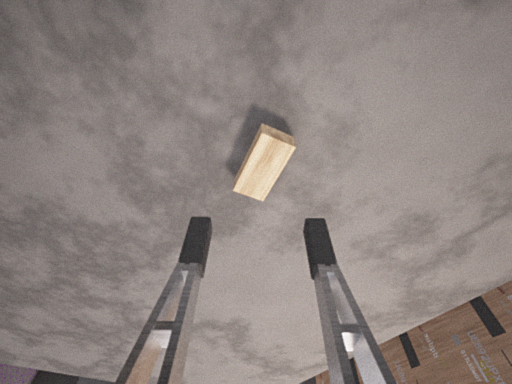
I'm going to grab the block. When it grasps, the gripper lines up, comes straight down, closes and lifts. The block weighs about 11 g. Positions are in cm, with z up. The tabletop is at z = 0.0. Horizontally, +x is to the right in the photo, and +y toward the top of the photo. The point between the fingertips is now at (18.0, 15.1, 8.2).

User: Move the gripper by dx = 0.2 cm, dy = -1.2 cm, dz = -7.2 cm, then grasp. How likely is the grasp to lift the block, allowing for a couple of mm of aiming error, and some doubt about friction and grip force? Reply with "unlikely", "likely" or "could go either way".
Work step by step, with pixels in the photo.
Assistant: Open fingertips: (232, 161) and (291, 162)
Their height above the table: 1.0 cm
Way in: clear.
The fingers overlap it by 0.5 cm from their tips.
Width at the pads: 2.8 cm
Once gripped, the pads press on it about 15° from head-on.
Weight: about 11 g
Center of mass: (262, 164), 0.4 cm horizontally from the middle of where it's gripped
The pads can hold that.
Answer: likely

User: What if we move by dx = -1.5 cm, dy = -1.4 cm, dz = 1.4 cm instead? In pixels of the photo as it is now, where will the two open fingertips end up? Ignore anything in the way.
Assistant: (178, 268) and (271, 269)

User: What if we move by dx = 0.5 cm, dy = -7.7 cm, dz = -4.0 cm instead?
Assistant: (236, 257) and (291, 258)
